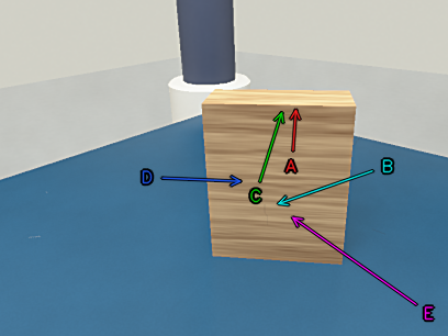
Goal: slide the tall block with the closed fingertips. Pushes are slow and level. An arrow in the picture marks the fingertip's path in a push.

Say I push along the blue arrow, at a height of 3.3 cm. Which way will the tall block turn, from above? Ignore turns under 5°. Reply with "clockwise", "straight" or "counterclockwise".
straight
